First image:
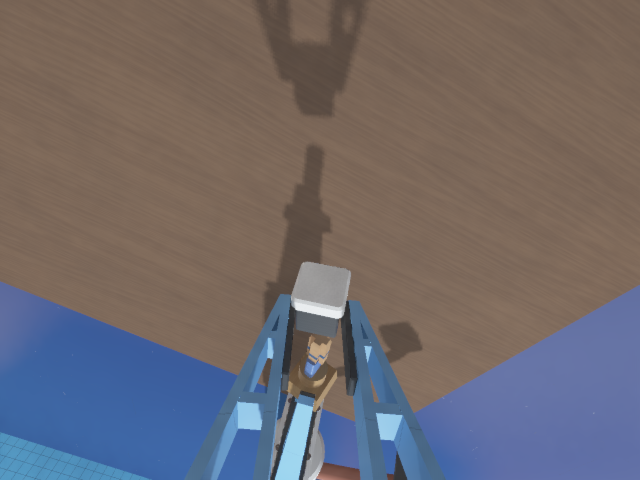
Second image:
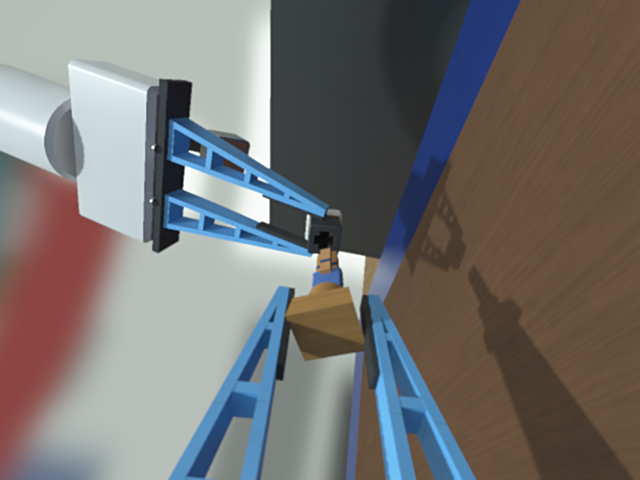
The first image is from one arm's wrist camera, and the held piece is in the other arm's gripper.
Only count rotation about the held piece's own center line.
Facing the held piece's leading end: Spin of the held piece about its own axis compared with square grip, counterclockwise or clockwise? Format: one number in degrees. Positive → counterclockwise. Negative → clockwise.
-21

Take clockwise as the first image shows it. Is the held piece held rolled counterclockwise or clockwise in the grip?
Clockwise

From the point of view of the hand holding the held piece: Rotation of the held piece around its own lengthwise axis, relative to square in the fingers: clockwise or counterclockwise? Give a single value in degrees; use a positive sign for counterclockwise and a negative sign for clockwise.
21

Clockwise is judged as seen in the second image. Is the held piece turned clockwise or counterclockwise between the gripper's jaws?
Counterclockwise
